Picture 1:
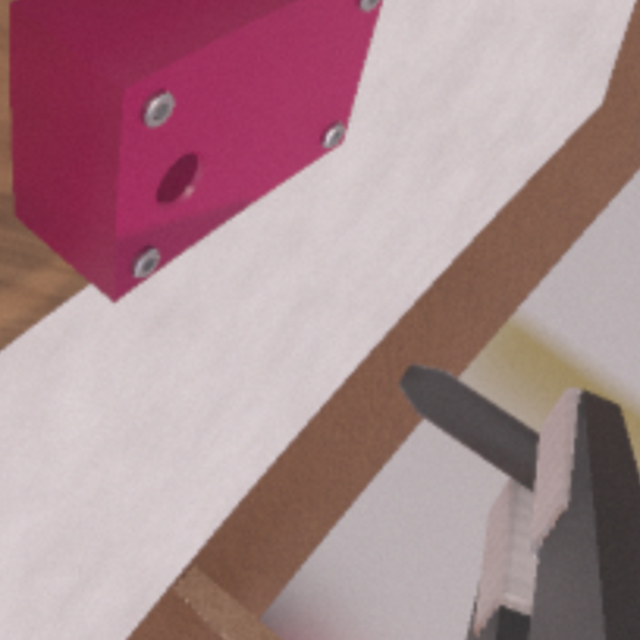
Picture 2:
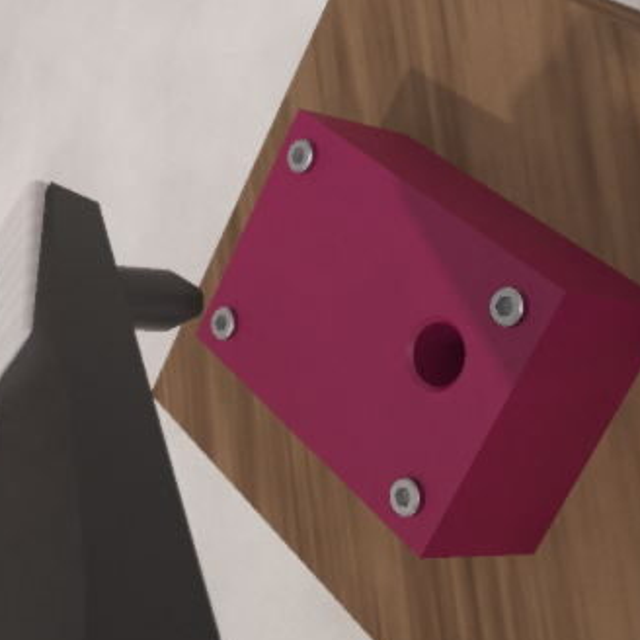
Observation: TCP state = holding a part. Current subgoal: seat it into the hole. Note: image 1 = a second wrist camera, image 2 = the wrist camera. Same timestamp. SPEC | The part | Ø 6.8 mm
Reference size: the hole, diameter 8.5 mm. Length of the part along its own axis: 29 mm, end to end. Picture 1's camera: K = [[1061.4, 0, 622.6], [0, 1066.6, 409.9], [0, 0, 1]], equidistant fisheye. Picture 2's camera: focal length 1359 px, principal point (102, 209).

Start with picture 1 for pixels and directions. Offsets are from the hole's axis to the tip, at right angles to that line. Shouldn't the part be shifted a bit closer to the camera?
Yes

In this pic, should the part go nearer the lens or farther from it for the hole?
Nearer

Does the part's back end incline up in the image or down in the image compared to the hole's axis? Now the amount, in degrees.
3 degrees up
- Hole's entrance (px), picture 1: (180, 181)
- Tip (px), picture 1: (406, 375)
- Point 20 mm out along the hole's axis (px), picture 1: (281, 259)
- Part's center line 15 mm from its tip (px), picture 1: (499, 438)
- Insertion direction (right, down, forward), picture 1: [-0.81, -0.59, 0.04]
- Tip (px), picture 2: (194, 302)
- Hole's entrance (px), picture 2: (435, 354)
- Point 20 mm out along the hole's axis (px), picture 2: (327, 343)
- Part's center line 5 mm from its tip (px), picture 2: (157, 300)
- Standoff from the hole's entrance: 43.1 mm
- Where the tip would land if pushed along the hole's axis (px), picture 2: (446, 331)
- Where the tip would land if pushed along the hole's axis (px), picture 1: (178, 198)

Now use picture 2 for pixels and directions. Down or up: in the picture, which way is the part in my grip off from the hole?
up
